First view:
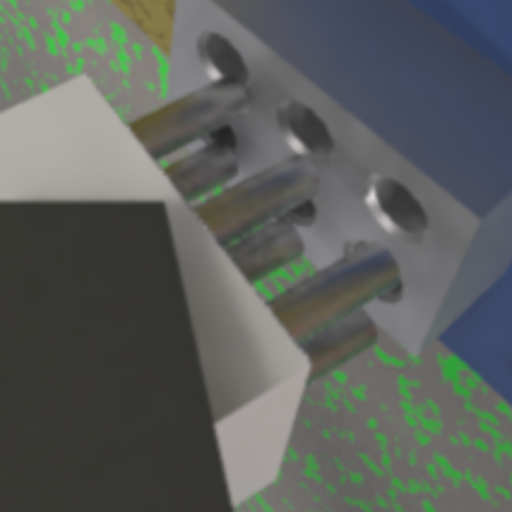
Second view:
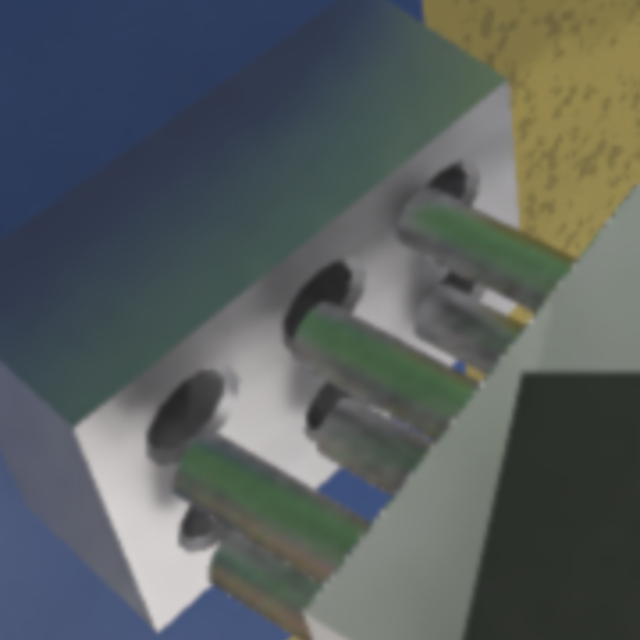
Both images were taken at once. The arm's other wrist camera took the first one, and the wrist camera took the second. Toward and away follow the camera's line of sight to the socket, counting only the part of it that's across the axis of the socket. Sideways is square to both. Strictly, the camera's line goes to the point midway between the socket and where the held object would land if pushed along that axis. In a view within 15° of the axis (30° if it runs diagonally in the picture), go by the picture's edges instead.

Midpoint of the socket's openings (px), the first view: (296, 165)
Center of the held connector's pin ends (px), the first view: (297, 206)
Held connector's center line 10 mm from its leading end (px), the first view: (221, 248)
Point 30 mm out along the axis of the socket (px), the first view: (84, 332)
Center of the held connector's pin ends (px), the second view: (325, 380)
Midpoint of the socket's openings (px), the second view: (334, 353)
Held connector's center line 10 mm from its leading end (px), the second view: (438, 443)
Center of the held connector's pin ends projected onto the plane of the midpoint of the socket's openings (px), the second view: (302, 362)
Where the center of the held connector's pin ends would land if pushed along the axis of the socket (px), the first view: (313, 193)

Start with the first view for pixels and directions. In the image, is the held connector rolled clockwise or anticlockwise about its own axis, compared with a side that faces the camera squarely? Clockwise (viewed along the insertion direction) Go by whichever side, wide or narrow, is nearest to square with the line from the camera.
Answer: Anticlockwise

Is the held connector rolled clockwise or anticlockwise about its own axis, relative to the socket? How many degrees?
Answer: 1° anticlockwise

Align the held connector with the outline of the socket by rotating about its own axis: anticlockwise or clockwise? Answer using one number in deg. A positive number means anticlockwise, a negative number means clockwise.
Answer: -1

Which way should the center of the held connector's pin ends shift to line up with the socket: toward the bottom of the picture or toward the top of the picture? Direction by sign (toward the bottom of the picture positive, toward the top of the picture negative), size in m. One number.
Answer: -0.003

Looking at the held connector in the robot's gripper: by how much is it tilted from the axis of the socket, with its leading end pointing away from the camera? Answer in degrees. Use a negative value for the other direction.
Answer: -3

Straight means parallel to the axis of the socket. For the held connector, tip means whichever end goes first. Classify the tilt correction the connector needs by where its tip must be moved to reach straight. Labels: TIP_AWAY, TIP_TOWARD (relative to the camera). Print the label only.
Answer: TIP_AWAY

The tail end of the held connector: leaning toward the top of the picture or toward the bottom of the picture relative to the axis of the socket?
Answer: Up

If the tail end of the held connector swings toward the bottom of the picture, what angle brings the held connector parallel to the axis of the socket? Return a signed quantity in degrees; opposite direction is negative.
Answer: +9
